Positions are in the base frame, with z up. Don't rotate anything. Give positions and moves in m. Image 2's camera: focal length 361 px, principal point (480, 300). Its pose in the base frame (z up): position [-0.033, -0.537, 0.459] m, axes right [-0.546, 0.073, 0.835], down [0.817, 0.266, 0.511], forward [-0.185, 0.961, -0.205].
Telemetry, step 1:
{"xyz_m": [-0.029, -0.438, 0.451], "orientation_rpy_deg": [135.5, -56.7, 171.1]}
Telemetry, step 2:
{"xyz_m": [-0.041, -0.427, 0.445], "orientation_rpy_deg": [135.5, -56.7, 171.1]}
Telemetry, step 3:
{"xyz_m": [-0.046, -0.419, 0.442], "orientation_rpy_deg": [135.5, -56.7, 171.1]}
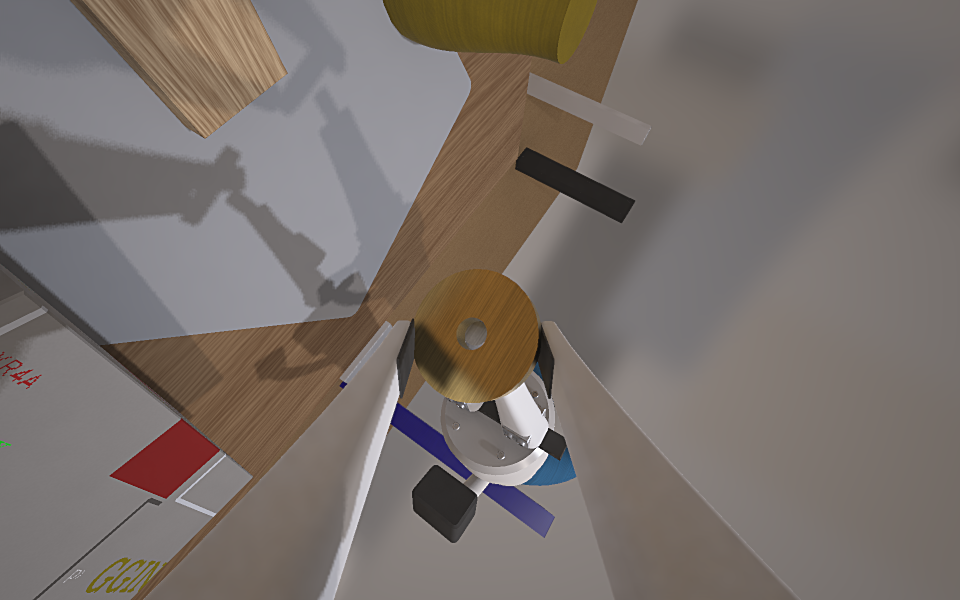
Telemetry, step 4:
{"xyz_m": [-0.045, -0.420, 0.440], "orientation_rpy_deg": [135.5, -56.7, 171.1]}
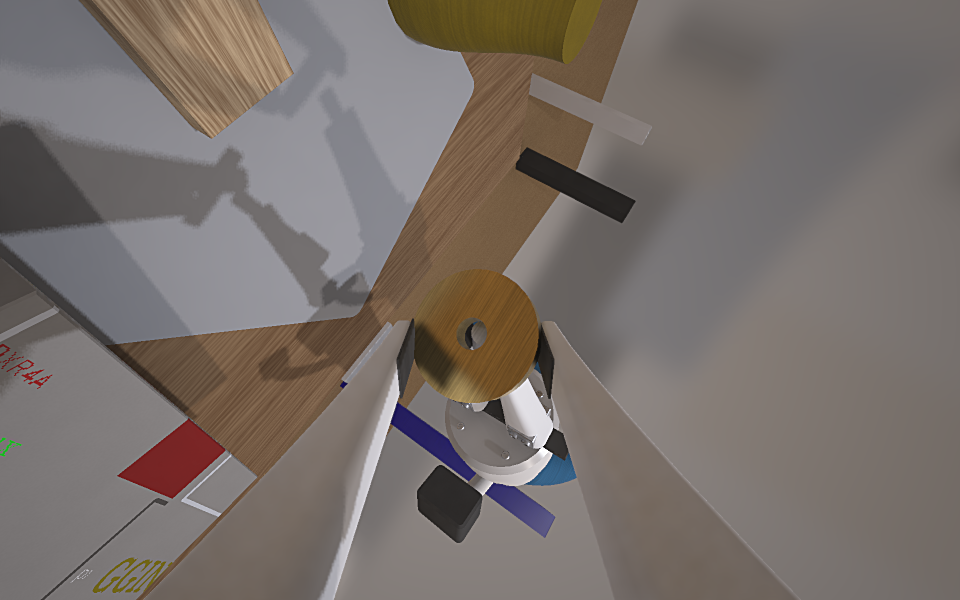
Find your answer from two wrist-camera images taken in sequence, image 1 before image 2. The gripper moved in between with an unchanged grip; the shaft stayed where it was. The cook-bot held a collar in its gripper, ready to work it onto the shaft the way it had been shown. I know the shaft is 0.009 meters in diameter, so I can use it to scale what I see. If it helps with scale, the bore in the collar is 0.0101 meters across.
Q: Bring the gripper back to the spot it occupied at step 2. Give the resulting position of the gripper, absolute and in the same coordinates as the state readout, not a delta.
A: [-0.041, -0.427, 0.445]
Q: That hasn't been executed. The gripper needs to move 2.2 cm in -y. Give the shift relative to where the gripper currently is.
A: [0.000, -0.022, 0.000]
